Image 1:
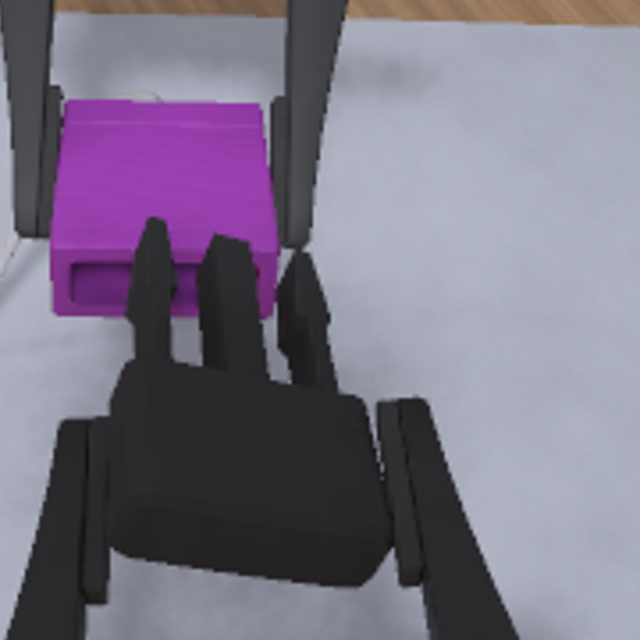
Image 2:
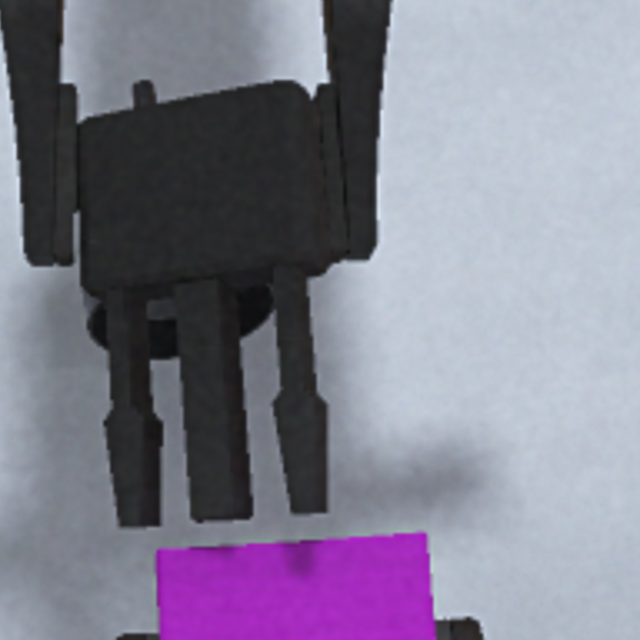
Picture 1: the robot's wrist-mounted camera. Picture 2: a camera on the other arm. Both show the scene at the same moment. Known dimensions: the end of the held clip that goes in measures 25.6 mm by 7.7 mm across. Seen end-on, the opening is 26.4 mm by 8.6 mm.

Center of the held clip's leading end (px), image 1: (222, 257)
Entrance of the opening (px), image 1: (163, 285)
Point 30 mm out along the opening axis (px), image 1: (166, 452)
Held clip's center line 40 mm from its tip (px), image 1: (247, 480)
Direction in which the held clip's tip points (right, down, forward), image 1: [-0.06, -0.49, 0.87]
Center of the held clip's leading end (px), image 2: (223, 521)
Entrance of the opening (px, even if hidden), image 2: (290, 545)
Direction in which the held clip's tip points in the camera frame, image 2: [0.08, 0.98, -0.20]
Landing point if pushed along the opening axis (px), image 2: (224, 544)
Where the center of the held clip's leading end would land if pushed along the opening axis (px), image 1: (221, 243)
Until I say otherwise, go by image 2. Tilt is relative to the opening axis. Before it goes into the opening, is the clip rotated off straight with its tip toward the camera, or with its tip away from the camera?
It's rotated with its tip away from the camera.
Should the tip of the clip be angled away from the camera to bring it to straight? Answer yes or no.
no
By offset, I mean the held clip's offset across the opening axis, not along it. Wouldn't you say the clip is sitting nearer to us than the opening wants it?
Yes
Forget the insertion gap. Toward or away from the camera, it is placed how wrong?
Too much toward the camera
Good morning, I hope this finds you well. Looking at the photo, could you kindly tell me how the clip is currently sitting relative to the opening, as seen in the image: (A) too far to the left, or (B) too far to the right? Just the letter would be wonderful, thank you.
A
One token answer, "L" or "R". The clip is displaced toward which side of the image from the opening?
L
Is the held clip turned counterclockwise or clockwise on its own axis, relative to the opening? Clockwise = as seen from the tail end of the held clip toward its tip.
Clockwise
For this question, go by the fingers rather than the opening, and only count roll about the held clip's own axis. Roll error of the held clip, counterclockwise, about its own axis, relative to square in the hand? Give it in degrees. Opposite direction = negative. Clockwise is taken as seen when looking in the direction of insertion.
-22
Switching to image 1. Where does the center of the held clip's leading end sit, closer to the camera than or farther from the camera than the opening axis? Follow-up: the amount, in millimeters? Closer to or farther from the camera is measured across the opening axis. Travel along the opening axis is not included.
Closer, 7.4 mm
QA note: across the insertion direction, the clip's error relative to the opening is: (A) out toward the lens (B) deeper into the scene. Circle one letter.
A
